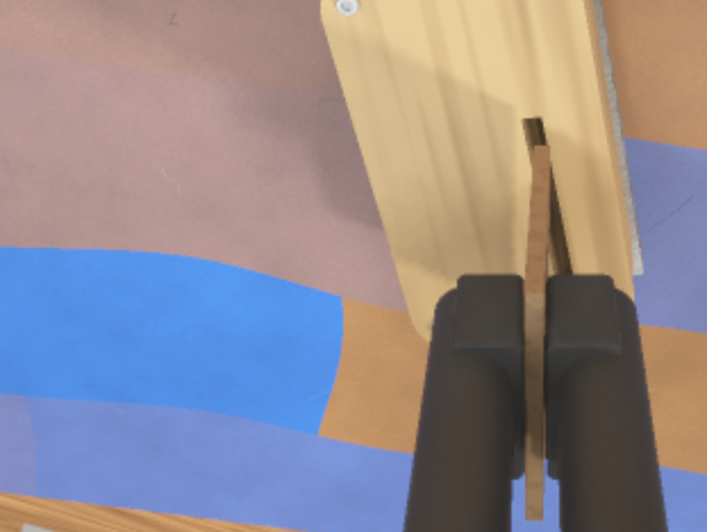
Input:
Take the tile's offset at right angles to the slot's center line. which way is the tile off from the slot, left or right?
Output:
left

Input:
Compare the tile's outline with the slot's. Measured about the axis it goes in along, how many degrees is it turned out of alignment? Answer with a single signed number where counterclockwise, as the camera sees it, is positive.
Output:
-9.9 degrees

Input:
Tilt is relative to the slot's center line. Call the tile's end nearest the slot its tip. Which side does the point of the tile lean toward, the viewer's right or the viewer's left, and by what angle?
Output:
The viewer's left, 1.9°

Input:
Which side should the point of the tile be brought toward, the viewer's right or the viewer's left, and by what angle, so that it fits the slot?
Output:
The viewer's right, 1.9°

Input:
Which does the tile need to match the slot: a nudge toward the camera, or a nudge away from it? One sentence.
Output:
It needs a nudge toward the camera.

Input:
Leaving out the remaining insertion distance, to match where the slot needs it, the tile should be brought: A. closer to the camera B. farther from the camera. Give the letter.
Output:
A

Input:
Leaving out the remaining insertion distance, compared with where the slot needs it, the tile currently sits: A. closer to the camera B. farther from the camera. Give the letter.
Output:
B
